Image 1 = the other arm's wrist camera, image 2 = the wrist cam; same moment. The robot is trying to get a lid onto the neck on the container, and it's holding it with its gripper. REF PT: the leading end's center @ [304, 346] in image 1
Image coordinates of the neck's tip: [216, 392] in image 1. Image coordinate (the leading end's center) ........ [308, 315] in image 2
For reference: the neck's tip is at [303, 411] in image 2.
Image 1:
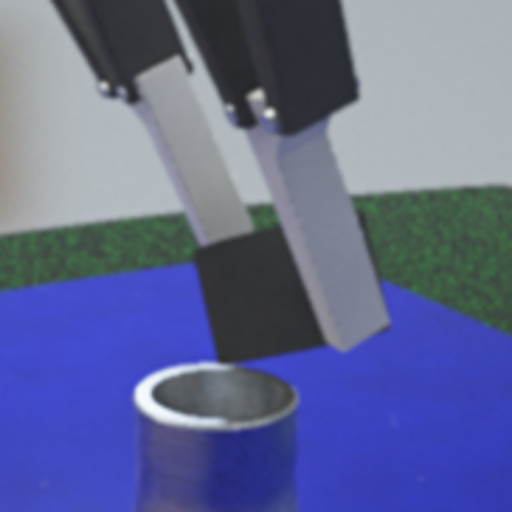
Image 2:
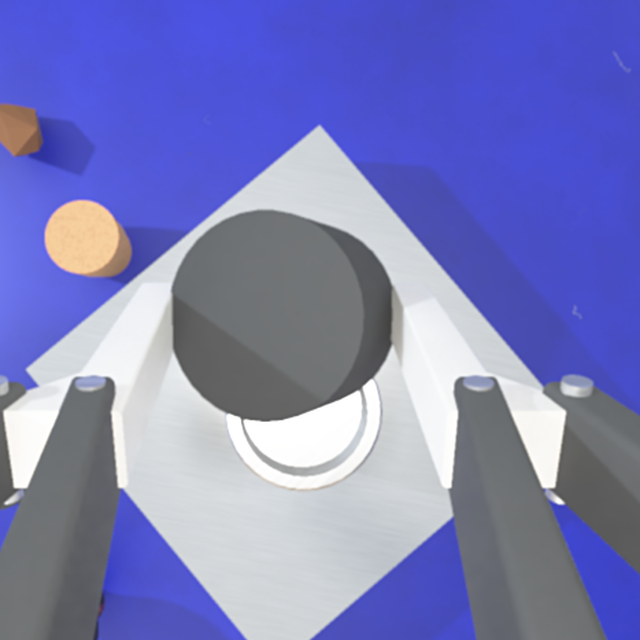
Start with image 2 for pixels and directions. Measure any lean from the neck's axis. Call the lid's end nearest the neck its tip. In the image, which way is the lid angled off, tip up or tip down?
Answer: Tip up
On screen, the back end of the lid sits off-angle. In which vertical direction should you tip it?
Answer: Up
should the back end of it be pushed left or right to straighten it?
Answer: right
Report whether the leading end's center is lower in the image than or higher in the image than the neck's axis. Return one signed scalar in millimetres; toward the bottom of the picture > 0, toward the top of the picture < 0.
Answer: -23.9
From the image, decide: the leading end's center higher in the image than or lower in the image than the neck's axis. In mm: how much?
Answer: higher, 23.9 mm
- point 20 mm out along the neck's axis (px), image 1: [216, 313]
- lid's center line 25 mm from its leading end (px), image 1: [282, 248]
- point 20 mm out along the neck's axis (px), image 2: [305, 417]
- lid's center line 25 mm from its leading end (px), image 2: [268, 316]
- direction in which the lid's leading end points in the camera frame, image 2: [0.37, -0.01, 0.93]
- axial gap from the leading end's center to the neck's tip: 8.3 mm
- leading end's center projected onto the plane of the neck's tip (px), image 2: [306, 316]
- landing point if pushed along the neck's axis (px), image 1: [303, 377]
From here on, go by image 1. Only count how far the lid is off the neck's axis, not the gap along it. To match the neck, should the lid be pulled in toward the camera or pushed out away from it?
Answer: Pulled in
